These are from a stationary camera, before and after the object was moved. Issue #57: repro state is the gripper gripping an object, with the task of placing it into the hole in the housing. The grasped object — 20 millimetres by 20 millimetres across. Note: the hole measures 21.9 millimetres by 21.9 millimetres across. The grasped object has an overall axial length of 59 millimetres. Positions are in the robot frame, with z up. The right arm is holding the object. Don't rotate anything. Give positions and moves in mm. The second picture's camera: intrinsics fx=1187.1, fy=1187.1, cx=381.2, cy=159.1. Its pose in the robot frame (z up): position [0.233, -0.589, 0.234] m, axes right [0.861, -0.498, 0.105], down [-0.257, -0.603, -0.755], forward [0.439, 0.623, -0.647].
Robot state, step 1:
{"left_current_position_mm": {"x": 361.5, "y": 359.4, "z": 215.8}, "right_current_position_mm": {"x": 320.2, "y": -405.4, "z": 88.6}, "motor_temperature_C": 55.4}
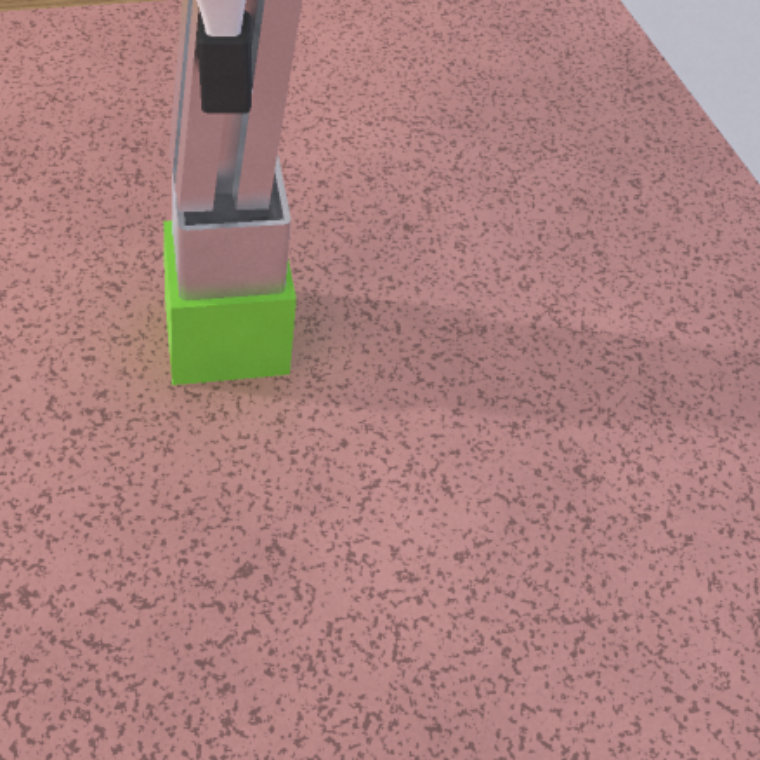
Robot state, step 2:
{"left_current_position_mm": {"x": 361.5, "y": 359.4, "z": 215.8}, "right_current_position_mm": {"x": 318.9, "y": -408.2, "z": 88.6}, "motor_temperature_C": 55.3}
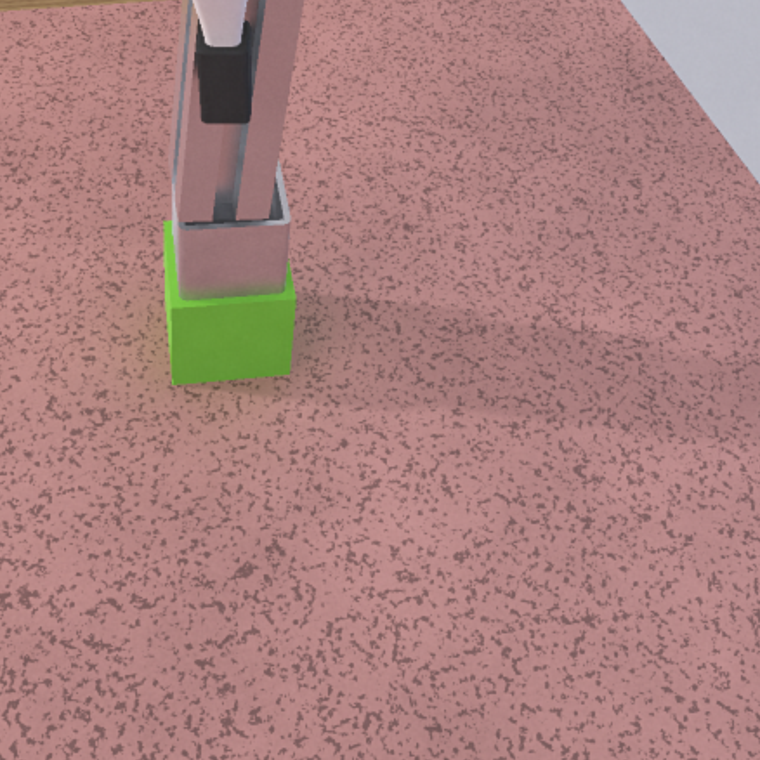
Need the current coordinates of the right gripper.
{"x": 318.9, "y": -408.2, "z": 88.6}
